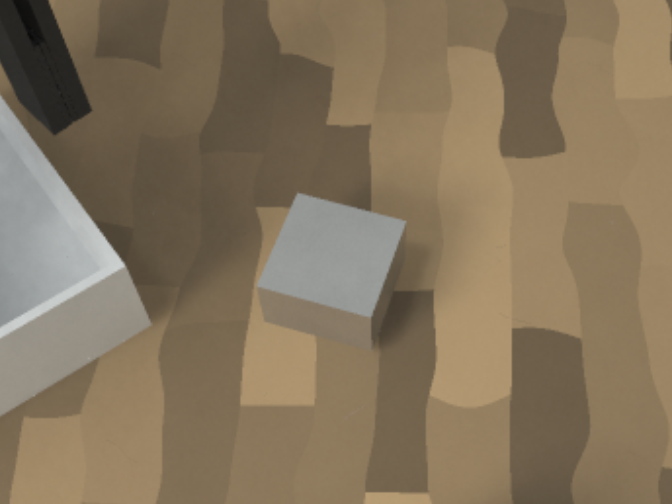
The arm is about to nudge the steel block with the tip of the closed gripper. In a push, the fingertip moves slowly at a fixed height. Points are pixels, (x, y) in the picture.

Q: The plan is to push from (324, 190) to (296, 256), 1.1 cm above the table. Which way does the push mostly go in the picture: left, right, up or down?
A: down

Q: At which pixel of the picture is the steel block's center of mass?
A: (334, 272)

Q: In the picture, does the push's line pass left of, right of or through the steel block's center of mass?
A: Left of it

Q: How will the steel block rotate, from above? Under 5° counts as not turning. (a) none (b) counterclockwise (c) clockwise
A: b
